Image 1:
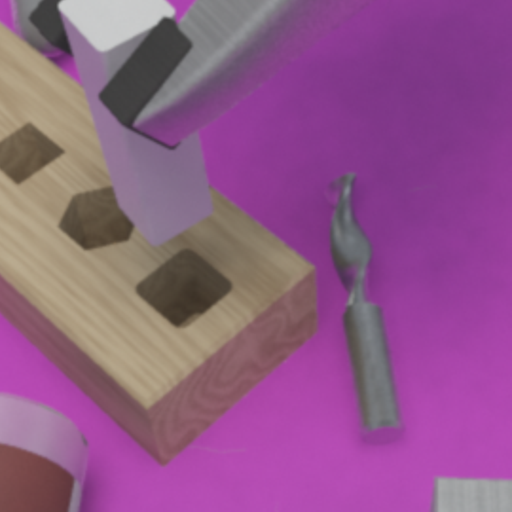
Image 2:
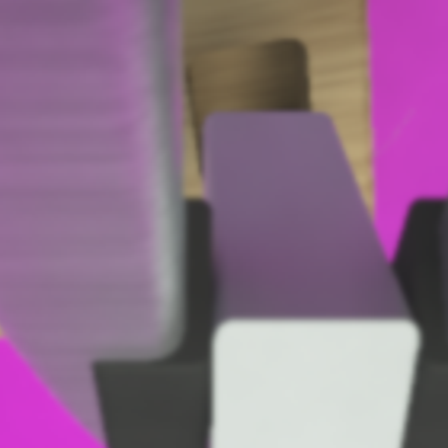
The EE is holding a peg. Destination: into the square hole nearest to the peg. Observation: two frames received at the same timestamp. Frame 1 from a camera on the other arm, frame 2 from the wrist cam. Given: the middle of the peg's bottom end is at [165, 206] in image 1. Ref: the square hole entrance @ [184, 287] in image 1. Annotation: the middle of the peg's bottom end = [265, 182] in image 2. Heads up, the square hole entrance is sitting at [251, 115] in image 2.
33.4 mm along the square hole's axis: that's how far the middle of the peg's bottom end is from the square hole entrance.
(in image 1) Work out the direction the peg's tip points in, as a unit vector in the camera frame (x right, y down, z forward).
[0.03, 0.58, 0.81]
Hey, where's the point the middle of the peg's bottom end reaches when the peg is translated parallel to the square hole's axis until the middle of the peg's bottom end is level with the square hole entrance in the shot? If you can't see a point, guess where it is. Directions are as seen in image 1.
[181, 290]
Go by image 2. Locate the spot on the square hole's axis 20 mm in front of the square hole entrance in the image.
[258, 149]
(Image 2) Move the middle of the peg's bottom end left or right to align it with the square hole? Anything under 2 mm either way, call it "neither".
neither
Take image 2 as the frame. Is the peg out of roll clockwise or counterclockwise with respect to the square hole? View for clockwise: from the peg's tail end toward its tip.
clockwise
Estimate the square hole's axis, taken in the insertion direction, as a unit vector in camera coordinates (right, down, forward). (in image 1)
[0.00, 0.61, 0.79]
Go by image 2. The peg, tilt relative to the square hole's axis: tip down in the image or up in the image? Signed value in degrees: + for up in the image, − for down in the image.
2
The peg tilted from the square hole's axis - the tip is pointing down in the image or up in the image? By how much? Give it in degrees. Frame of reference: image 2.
up, 2°
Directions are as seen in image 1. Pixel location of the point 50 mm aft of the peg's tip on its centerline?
[126, 50]
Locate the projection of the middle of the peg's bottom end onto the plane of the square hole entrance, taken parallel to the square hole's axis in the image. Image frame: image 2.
[253, 122]
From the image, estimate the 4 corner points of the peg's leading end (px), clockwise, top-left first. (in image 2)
[203, 112], [334, 112], [322, 246], [202, 247]
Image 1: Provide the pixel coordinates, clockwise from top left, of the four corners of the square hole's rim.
[130, 288], [186, 245], [237, 286], [181, 332]
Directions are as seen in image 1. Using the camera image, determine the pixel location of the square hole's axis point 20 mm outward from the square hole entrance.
[174, 239]
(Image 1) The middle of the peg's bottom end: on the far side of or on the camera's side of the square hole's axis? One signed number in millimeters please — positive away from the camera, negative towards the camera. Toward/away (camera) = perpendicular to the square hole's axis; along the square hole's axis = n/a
-1
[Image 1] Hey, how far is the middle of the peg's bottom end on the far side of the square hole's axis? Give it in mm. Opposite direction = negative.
-1
